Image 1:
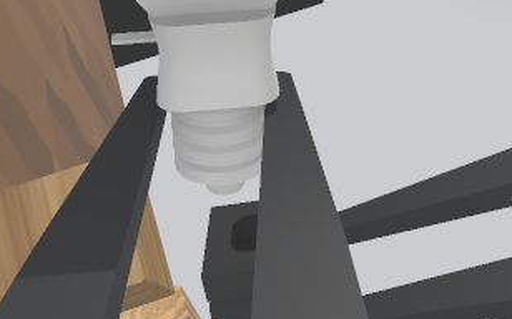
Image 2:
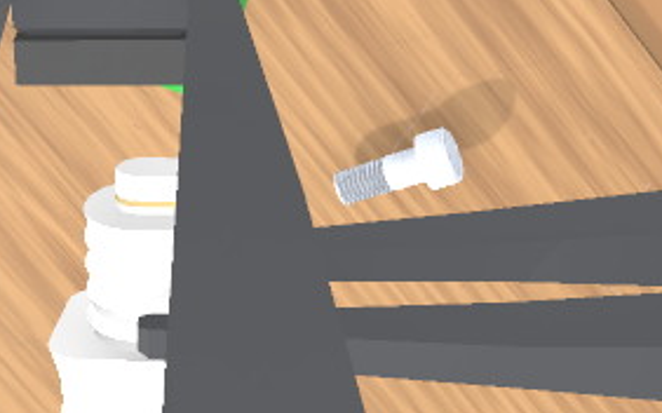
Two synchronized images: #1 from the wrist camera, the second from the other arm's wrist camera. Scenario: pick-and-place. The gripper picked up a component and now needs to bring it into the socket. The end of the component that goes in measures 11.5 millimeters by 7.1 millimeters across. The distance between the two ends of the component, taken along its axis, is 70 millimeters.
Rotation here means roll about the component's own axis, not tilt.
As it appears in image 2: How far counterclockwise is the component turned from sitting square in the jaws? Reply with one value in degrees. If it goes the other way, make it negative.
-6

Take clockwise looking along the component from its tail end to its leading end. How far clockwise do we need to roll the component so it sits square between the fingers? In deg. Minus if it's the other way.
6

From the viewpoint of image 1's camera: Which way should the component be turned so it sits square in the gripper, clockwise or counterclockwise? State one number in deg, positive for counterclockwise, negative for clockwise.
-6

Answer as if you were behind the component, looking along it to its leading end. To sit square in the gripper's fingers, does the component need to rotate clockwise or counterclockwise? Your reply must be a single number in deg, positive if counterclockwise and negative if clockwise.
-6

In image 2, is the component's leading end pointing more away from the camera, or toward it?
Toward
